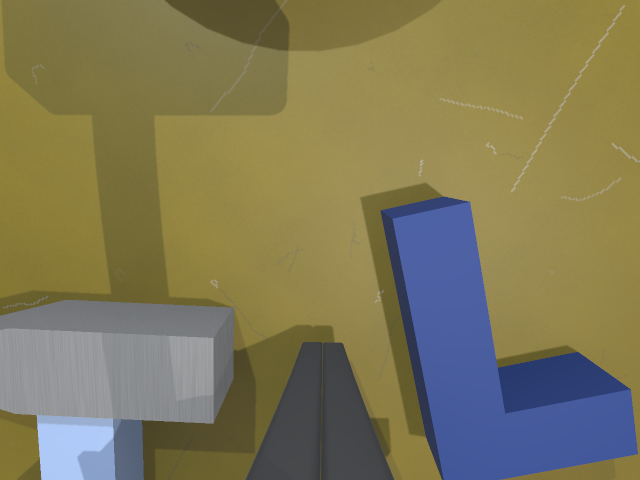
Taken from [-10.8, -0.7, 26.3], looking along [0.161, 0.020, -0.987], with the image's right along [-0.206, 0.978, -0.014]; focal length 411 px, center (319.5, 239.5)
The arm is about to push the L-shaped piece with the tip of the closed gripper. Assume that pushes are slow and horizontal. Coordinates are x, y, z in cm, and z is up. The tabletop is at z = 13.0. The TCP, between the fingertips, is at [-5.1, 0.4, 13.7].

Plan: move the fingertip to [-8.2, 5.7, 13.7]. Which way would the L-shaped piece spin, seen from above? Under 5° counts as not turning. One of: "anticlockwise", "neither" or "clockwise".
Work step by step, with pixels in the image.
The push goes from [322, 353] to [507, 295].
In the image, it goes mostly right.
The center of mass is at [476, 359]. Projected to the push's height, it's at [471, 352].
The push's line passes above the center of mass.
Pushing right, above the center of mass, turns it clockwise.
Answer: clockwise

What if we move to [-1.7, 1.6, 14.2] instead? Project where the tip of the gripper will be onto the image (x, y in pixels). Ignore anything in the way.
[338, 463]

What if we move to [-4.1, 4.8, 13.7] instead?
[446, 406]
